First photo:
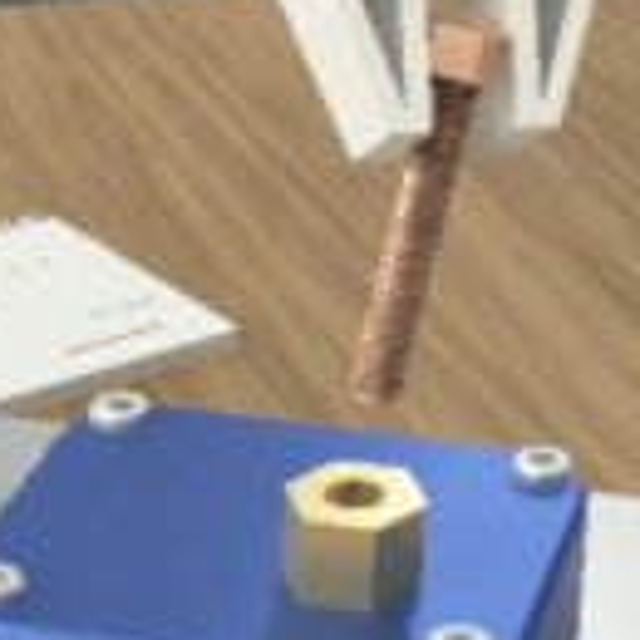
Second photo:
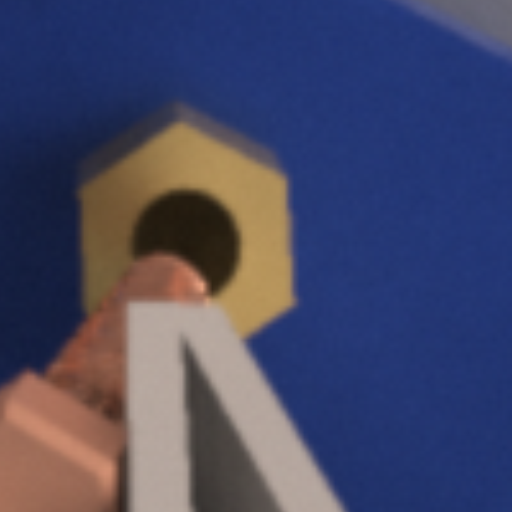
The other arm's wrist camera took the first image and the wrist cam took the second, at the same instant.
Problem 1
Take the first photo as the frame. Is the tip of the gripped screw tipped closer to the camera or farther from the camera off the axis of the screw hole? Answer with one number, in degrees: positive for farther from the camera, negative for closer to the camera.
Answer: -3

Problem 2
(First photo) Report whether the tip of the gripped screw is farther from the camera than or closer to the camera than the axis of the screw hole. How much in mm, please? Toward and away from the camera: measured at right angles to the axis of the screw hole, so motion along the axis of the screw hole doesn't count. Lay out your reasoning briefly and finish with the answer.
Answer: Tip at (375, 395), screw hole at (355, 494)
Gap along the axis ≈ 9.6 mm
Pushed straight in, it lands at (371, 487)
Its miss has a component of 7.0 px farther from the camera
Scale that way ≈ 5.18 px/mm
Offset = 7.0 / 5.18 = 1.4 mm
Answer: farther, 1.4 mm

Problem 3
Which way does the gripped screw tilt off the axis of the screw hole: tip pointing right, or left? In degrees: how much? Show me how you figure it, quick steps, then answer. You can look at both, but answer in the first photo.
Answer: Tip at (375, 395)
30 mm back along its center line: (449, 95)
If it were straight, that would be at (390, 93)
The difference has a component of 59.6 px right
At about 11.26 px/mm, that's 59.6 / 11.26 = 5.3 mm
Its back end leans asin(5.3 / 30) = 10° that way, so its tip points left
Answer: left, 10°

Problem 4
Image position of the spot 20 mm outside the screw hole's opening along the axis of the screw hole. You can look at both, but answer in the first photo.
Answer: (364, 298)

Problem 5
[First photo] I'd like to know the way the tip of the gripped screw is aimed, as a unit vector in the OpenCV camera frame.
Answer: [-0.26, 0.94, 0.23]

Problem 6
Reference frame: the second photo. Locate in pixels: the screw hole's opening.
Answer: (186, 246)

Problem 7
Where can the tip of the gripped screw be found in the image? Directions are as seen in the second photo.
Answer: (162, 303)

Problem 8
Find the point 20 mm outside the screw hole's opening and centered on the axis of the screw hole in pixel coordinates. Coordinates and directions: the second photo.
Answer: (205, 330)

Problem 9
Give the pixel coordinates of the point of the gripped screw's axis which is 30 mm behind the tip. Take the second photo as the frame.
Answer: (48, 474)

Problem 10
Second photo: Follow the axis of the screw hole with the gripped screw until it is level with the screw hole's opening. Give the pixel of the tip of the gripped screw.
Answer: (156, 265)
